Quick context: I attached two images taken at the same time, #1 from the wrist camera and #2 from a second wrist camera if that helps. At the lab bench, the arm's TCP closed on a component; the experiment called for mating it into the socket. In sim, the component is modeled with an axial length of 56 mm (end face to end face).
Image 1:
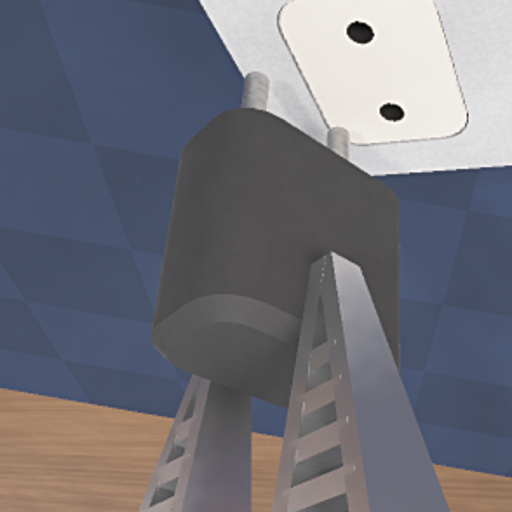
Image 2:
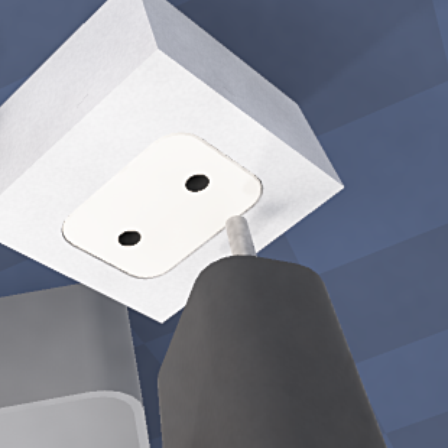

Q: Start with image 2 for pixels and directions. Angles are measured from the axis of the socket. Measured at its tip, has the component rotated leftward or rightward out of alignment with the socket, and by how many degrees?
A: Rightward, 4.6°
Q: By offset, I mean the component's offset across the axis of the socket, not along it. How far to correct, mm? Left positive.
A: 8.6 mm
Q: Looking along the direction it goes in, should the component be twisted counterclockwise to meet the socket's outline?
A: No.
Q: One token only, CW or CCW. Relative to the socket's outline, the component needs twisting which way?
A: CW
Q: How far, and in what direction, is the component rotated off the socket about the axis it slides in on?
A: 29.2 degrees counterclockwise
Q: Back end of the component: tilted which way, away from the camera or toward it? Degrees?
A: Toward the camera, 8.1°
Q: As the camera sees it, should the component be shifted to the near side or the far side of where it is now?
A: the near side
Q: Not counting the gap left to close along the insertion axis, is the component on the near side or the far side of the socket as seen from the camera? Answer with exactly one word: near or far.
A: far
